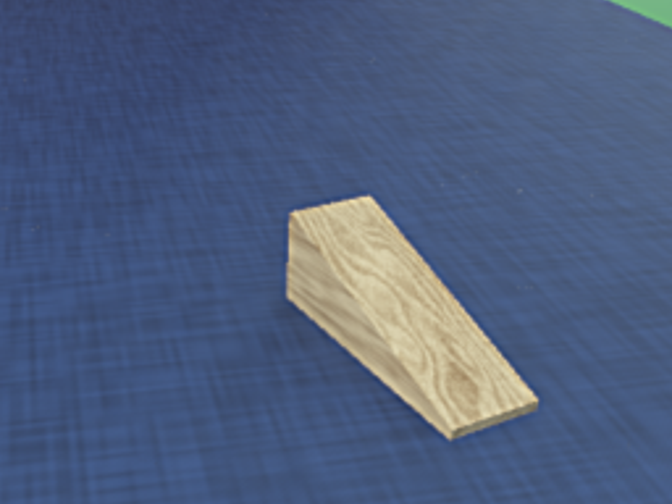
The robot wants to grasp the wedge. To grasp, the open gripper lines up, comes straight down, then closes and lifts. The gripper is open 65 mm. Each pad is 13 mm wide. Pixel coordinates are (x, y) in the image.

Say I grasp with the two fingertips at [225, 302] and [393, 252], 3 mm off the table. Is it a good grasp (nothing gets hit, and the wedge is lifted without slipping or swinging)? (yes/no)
yes
